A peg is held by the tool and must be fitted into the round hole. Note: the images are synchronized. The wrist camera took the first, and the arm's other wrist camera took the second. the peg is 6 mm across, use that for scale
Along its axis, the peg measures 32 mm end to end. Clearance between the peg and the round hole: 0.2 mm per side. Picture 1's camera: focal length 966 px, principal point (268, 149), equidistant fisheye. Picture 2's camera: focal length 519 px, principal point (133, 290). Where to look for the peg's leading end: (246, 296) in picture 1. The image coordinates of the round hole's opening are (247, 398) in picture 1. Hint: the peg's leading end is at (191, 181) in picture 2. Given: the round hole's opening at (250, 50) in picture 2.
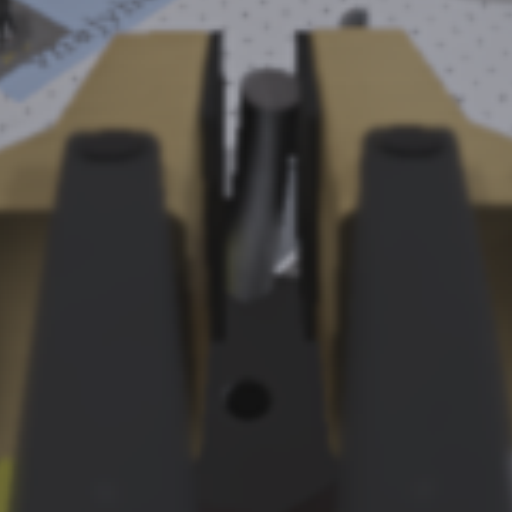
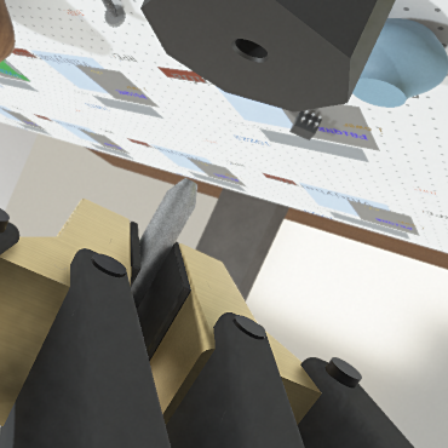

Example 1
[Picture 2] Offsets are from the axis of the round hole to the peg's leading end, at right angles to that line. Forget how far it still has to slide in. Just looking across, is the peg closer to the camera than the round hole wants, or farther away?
closer
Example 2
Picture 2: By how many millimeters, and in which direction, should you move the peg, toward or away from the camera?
2 mm away from the camera
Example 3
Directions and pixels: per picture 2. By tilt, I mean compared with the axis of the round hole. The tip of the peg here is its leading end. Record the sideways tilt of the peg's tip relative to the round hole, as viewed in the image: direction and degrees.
Right, 5°
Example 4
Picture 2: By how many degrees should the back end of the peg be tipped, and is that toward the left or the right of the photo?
5°, toward the right.
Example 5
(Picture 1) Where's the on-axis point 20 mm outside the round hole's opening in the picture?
(244, 315)
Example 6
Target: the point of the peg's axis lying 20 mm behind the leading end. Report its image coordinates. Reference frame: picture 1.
(260, 177)
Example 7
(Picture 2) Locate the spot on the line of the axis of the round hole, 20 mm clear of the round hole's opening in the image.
(204, 152)
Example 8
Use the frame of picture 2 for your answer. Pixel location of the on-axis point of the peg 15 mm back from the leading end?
(150, 253)
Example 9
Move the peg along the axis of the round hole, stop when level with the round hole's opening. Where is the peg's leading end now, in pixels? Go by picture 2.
(251, 47)
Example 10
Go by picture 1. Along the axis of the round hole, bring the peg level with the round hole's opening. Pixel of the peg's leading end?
(250, 408)
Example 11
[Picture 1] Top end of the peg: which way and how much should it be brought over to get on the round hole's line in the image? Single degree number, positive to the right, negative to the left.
-6°
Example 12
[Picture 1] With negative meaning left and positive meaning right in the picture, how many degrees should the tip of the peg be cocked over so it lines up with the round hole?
6°
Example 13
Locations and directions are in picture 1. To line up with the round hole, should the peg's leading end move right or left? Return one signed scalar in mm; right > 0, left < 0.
0
